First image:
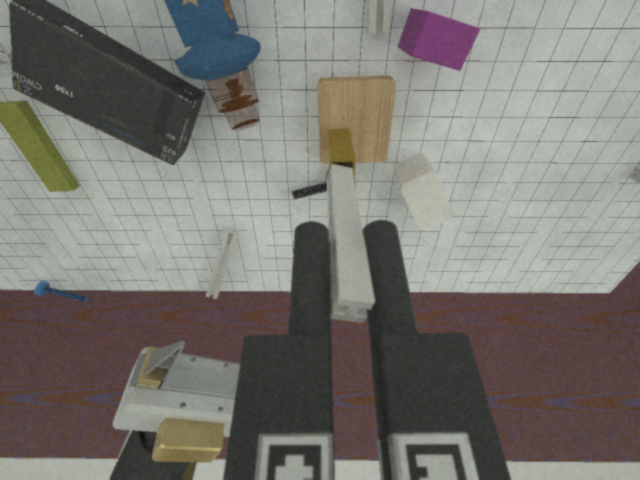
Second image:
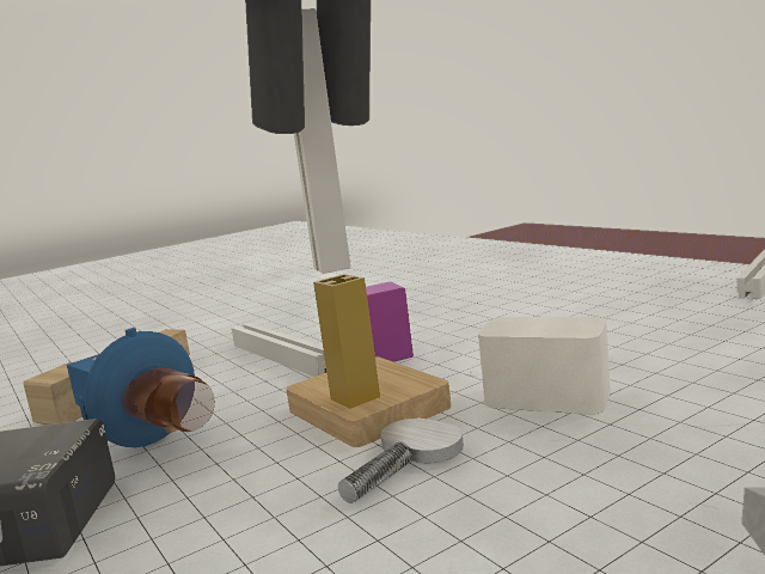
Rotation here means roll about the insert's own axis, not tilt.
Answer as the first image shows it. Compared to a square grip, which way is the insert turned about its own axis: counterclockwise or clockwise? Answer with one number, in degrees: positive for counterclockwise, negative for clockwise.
-14
